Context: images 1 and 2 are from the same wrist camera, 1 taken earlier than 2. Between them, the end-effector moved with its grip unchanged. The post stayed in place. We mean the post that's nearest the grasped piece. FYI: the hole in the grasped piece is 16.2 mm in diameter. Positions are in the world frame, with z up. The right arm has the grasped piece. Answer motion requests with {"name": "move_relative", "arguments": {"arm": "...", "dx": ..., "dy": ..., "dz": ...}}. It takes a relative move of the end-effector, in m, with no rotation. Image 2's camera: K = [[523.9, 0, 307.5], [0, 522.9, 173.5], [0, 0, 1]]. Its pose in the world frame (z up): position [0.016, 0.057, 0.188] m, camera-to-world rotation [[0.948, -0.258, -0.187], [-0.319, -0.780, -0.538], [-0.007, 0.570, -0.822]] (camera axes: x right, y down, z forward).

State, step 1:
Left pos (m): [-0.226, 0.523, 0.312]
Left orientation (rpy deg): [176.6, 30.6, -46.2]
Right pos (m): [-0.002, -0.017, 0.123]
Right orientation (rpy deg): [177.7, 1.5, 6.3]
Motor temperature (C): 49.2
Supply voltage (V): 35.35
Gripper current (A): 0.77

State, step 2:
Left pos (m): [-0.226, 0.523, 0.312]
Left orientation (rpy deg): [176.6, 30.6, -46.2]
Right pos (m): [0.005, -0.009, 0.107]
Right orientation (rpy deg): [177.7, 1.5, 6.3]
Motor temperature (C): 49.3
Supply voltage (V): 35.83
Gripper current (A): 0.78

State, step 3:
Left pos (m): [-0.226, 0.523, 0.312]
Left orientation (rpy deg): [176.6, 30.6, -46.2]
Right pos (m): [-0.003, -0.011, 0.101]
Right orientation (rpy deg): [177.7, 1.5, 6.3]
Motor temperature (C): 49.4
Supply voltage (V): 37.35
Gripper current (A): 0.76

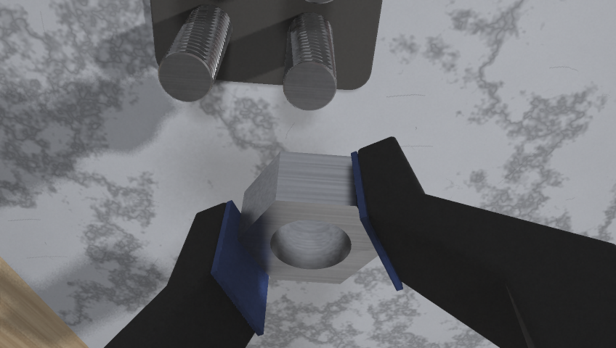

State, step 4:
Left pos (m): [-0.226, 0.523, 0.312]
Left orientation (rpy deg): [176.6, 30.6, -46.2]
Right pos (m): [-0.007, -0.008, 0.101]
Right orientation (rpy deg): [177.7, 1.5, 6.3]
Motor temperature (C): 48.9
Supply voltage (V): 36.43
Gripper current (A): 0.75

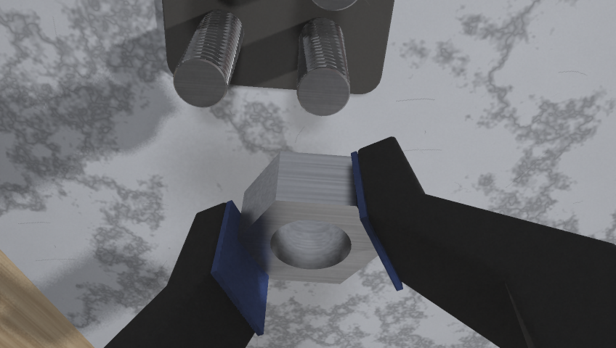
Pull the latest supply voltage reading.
36.43 V
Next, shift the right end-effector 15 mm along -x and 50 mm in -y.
{"name": "move_relative", "arguments": {"arm": "right", "dx": -0.015, "dy": -0.050, "dz": 0.000}}
